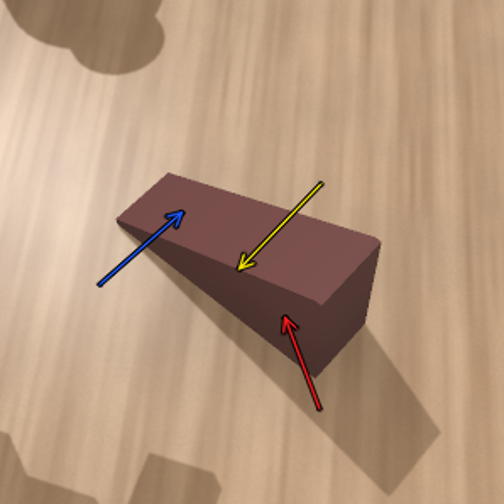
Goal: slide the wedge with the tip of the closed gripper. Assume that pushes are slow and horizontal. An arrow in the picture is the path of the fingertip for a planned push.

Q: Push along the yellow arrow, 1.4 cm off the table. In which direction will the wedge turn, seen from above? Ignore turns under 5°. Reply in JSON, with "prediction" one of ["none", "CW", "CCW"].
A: {"prediction": "CCW"}
